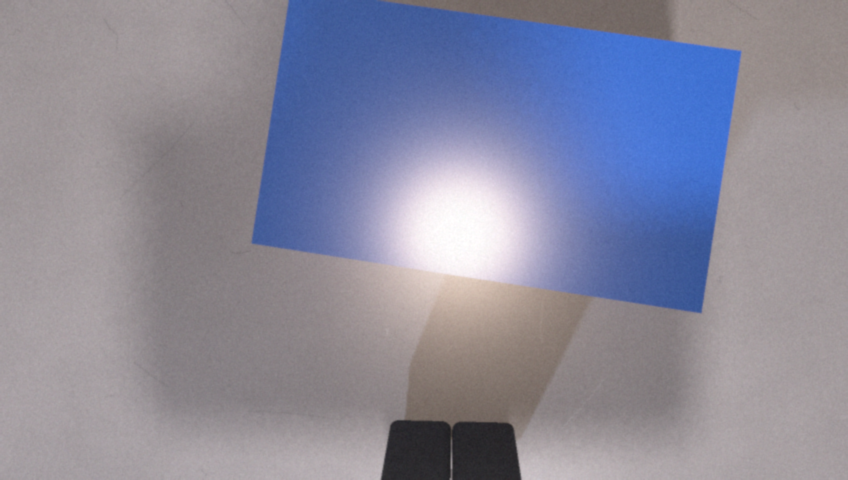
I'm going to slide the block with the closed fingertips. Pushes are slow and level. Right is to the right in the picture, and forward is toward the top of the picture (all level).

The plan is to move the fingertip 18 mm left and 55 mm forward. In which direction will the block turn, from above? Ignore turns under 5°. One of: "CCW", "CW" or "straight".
CW

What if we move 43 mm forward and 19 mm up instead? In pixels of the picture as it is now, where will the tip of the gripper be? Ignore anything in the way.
(451, 260)

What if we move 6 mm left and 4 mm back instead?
(427, 465)

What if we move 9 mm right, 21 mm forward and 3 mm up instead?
(490, 355)
